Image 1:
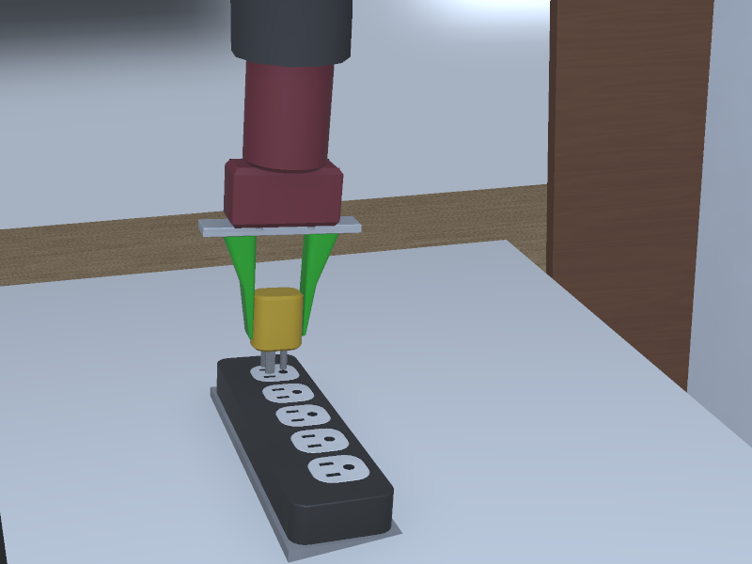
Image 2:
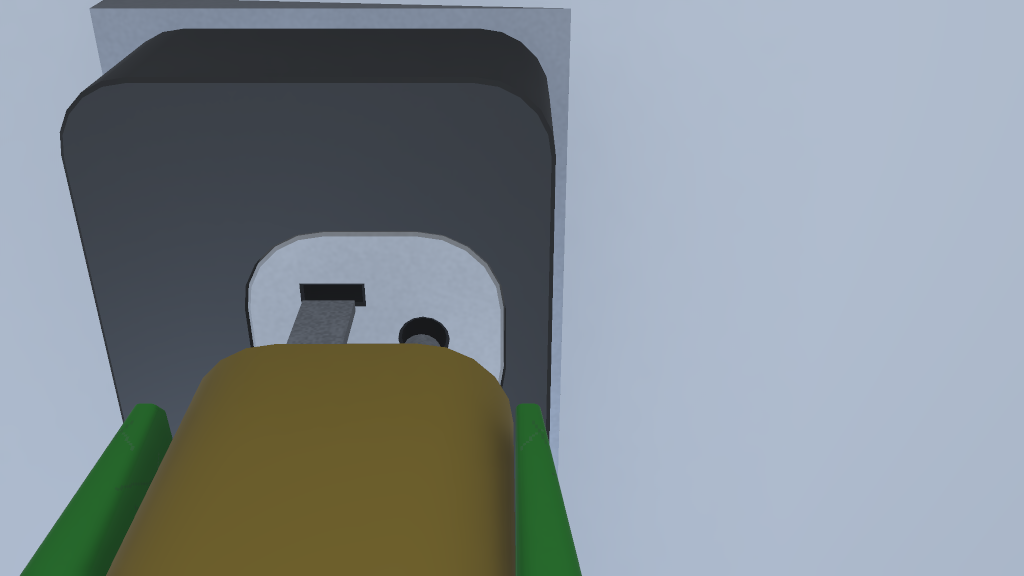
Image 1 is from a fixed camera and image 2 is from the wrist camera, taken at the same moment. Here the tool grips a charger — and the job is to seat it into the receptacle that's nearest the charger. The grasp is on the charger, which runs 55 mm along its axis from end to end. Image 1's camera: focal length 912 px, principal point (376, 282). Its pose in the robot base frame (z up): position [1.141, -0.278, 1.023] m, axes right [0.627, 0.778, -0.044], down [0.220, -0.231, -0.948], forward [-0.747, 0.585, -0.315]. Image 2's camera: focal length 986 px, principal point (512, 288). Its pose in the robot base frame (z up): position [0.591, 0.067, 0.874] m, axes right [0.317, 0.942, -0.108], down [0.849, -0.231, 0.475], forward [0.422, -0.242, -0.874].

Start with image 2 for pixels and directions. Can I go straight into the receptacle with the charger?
Yes. It's lined up and straight, so guide it straight in.
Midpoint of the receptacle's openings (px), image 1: (274, 372)
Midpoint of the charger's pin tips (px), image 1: (274, 369)
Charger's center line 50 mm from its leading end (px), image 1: (277, 299)
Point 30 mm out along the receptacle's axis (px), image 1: (276, 331)
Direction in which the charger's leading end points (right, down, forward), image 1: [-0.06, 0.96, 0.27]
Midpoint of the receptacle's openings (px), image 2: (377, 338)
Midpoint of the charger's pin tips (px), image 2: (375, 348)
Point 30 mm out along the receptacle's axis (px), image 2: (341, 495)
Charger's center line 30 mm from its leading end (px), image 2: (339, 509)
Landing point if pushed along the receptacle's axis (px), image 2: (377, 339)
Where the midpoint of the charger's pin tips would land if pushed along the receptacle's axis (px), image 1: (274, 372)
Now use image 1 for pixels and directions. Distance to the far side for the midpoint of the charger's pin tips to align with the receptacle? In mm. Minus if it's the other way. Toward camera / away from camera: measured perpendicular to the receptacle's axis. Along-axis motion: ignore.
0.0
